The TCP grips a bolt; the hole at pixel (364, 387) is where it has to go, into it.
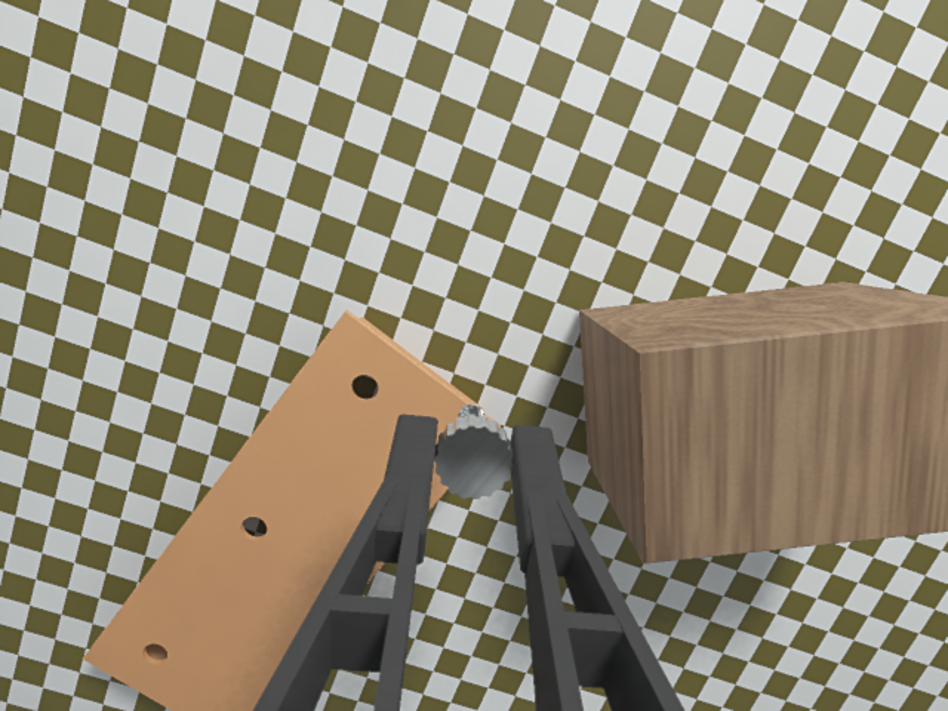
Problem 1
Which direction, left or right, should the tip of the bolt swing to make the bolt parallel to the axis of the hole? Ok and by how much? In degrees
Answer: 0.0 deg
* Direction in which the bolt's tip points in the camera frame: [-0.02, -0.23, 0.97]
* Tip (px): [471, 415]
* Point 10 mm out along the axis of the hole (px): [357, 399]
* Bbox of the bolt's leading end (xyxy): [458, 403, 484, 428]
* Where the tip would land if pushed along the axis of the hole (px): [469, 387]
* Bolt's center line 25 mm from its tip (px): [474, 462]
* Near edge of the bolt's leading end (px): [474, 404]
